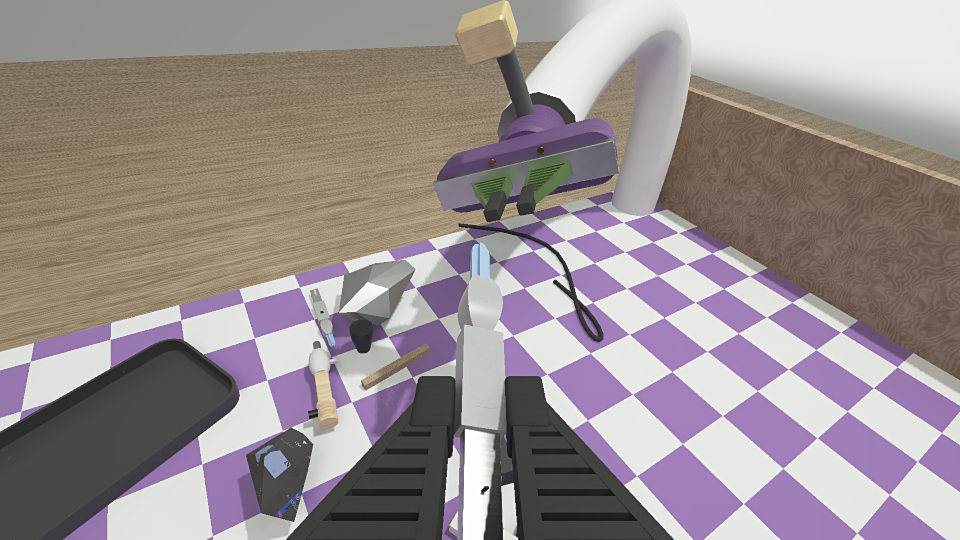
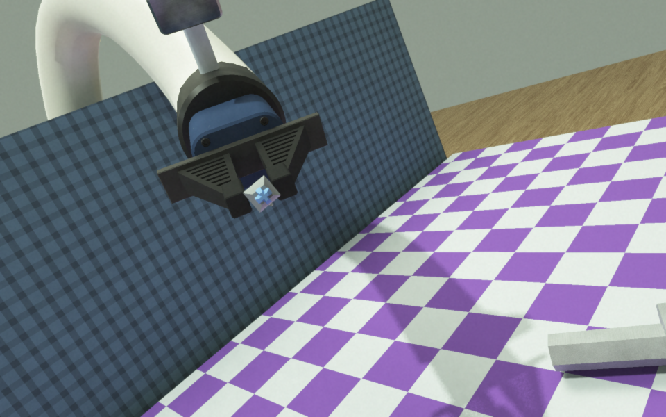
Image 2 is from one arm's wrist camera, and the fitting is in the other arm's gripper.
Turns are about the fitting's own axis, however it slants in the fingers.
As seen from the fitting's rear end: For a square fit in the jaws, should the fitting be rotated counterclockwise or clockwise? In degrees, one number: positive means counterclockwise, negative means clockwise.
19
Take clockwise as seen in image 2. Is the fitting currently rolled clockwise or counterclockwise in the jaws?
counterclockwise
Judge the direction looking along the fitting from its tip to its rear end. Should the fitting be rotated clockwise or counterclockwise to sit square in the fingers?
clockwise
